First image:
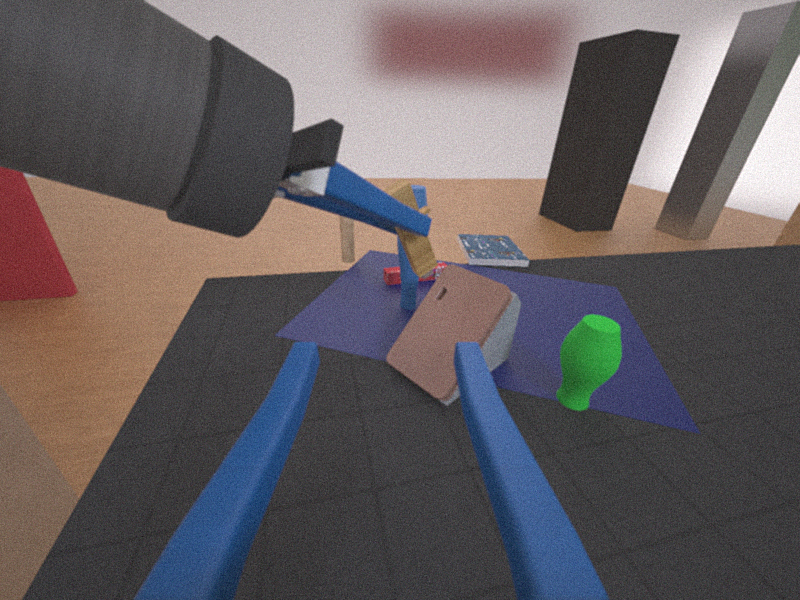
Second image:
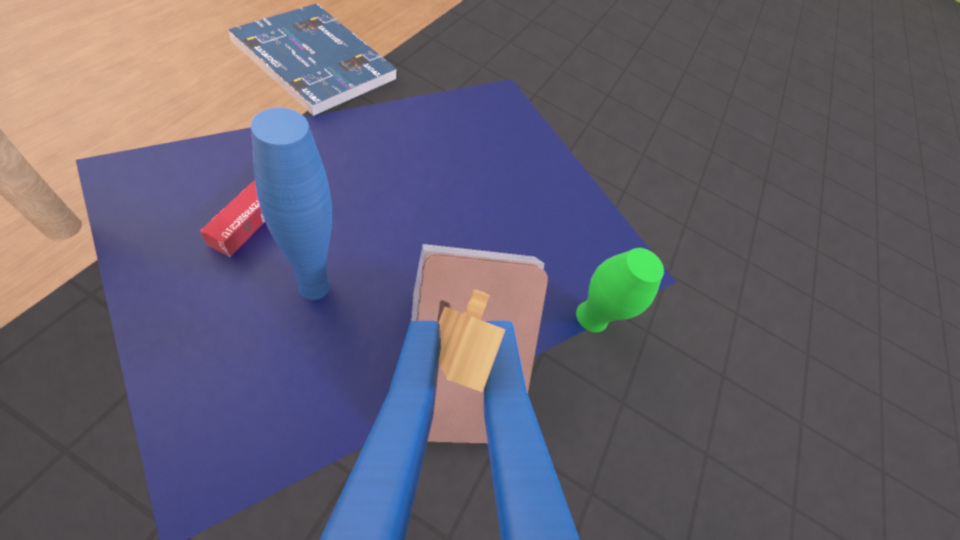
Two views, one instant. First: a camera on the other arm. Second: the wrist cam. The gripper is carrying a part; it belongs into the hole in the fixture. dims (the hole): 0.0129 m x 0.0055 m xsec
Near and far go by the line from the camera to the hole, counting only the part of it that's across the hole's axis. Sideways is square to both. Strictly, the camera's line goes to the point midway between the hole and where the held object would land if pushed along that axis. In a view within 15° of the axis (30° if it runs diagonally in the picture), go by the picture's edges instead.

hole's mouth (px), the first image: (441, 294)
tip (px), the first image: (427, 275)
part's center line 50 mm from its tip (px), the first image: (408, 224)
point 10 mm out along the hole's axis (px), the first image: (436, 288)
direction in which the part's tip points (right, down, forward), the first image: [0.32, 0.63, 0.71]
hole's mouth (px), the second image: (443, 312)
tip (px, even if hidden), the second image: (446, 328)
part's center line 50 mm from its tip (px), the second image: (461, 341)
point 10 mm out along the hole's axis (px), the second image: (445, 319)
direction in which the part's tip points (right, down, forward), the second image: [-0.17, 0.05, 0.98]
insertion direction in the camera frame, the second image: [-0.16, -0.22, 0.96]
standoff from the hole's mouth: 29 mm
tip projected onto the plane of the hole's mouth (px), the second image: (441, 308)
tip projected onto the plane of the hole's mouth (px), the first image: (441, 291)
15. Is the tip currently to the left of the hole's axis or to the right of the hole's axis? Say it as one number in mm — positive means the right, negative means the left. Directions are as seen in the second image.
-1
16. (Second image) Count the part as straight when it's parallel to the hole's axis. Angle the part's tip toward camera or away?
toward
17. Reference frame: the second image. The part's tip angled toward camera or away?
away
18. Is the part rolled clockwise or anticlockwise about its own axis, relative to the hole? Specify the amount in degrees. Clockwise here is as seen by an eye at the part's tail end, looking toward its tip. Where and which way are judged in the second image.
clockwise, 16°
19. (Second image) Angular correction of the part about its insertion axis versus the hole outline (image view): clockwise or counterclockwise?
counterclockwise
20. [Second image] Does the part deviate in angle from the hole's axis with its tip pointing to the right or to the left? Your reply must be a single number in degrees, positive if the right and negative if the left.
-4
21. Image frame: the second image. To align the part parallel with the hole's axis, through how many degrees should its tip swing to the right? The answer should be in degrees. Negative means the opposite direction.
+4
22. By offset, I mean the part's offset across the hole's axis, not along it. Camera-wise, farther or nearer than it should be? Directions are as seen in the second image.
Nearer
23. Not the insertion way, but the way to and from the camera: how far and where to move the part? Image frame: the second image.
3 mm farther from the camera
